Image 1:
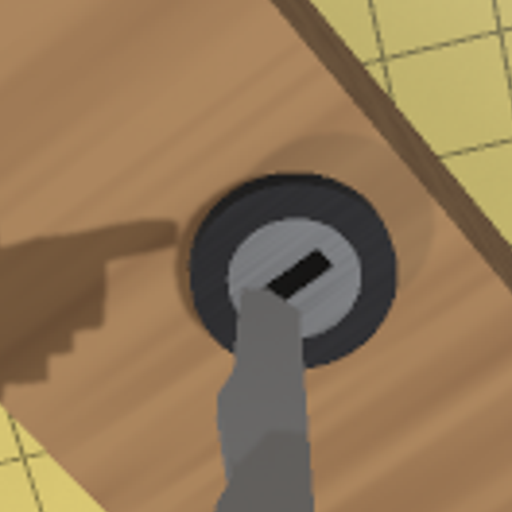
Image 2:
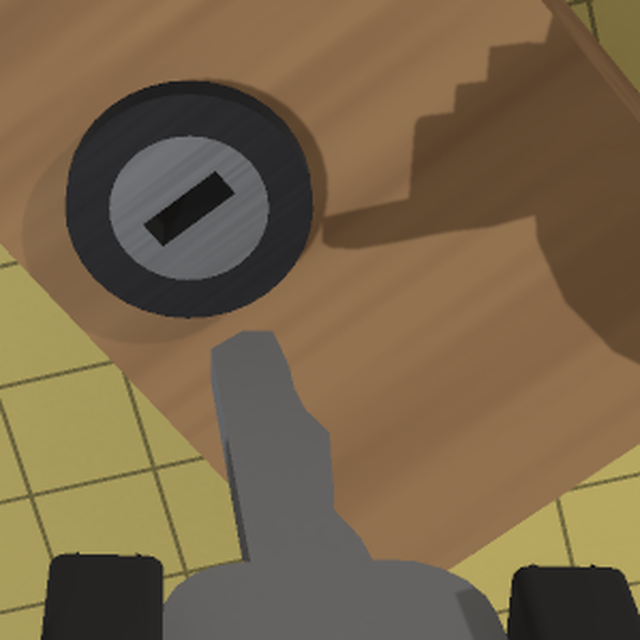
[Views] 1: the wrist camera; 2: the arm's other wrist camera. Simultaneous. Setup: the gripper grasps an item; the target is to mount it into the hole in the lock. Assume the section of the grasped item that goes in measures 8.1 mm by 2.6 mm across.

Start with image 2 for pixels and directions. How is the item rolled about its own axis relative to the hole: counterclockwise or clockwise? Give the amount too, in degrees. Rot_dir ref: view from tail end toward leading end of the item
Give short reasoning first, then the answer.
Across its leading end, its midline runs from (242, 345) to (271, 344)
Matched to the hole, that would run from (245, 354) to (268, 335)
So it's rolled about 41° clockwise
Answer: clockwise, 41°

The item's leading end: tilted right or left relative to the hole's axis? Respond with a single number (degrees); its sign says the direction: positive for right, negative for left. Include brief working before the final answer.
Leading end at (256, 345)
30 mm back along its center line: (312, 572)
If it were straight, that would be at (276, 610)
The difference has a component of 36.7 px right
At about 15.83 px/mm, that's 36.7 / 15.83 = 2.3 mm
Its tail end leans asin(2.3 / 30) = 4° that way, so its leading end points left
Answer: -4

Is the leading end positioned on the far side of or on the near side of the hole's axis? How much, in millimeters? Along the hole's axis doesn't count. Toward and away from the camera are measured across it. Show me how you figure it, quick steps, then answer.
Image 2: leading end at (256, 345), hole at (189, 208)
Image 1: leading end at (254, 300), hole at (294, 279)
Let g be the gap along the axis, d the offset away from image 2's camera, and s the offset to the right in image 2
s ≈ 5.3 mm
In image 2 it looks 10.9 mm out along the axis: 0.47 g + 0.88 d - 0.03 s = 10.9
In image 1 it looks 1.1 mm out along the axis: 0.49 g - 0.85 d - 0.17 s = 1.1
Solving: g = 13.4 mm, d = 5.4 mm
Answer: far side, 5.4 mm

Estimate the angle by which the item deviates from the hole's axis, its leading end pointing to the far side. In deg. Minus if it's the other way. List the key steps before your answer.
Leading end at (256, 345)
30 mm back along its center line: (312, 572)
If it were straight, that would be at (276, 610)
The difference has a component of 34.3 px to the near side
At about 13.21 px/mm, that's 34.3 / 13.21 = 2.6 mm
Its tail end leans asin(2.6 / 30) = 5° that way, so its leading end points to the far side
Answer: 5
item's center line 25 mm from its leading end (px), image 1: (258, 488)
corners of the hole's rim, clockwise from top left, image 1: (254, 292), (317, 247), (333, 266), (271, 310)
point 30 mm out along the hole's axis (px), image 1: (336, 455)
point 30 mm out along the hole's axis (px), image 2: (189, 412)
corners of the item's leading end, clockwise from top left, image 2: (242, 330), (272, 330), (271, 359), (241, 359)
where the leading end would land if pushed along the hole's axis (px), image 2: (250, 261)
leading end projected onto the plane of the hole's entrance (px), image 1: (243, 234)
